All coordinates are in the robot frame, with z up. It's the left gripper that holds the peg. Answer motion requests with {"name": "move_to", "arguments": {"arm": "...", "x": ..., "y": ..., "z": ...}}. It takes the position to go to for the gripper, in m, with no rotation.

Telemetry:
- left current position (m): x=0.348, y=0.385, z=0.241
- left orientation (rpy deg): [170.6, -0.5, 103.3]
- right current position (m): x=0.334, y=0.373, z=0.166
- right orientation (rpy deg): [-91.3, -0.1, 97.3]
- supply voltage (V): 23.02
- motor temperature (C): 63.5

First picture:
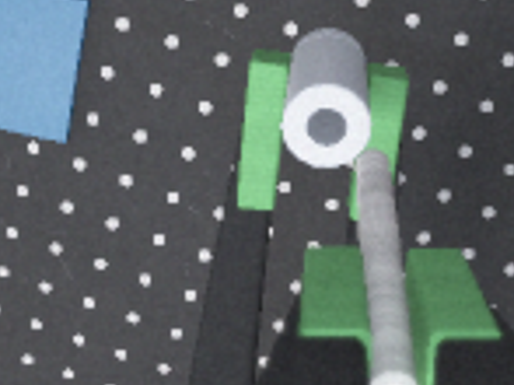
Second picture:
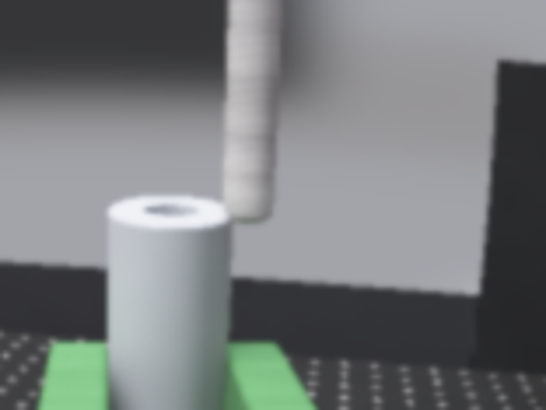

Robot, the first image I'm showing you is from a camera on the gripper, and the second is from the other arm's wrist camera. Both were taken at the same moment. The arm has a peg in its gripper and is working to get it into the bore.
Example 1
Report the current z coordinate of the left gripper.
0.241
